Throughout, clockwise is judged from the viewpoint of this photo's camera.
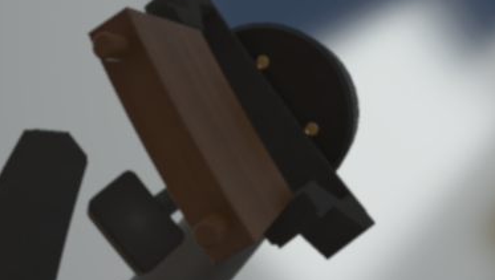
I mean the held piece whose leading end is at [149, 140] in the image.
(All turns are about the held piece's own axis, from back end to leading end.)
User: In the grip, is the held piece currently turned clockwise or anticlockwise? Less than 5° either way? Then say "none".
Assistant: Clockwise

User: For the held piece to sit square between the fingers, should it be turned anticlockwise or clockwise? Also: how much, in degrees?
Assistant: 7° anticlockwise
